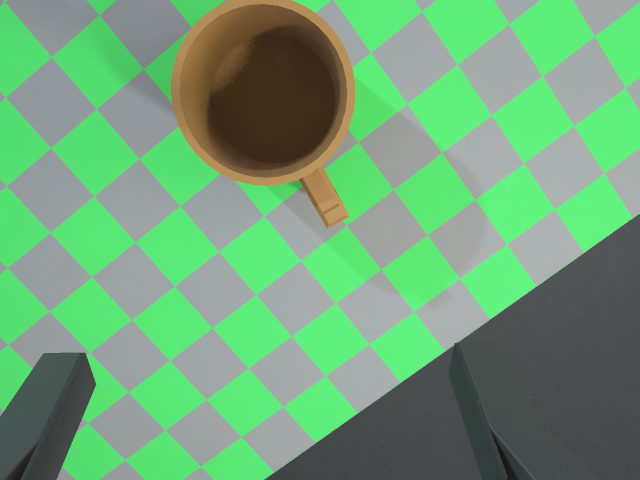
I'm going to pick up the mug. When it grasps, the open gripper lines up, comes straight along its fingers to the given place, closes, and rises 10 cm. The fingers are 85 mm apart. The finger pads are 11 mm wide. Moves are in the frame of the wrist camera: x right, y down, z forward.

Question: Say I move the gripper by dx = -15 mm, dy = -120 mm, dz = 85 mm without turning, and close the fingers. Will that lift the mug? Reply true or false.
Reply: false

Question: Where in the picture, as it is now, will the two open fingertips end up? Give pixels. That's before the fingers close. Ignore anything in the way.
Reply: [147, 15] and [360, 13]

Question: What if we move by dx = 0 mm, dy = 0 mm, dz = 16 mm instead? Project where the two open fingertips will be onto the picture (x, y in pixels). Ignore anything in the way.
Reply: [118, 353] and [436, 344]

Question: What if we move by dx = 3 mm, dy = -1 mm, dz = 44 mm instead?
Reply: [162, 330] and [425, 324]

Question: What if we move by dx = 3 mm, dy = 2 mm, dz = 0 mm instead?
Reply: [106, 377] and [465, 367]
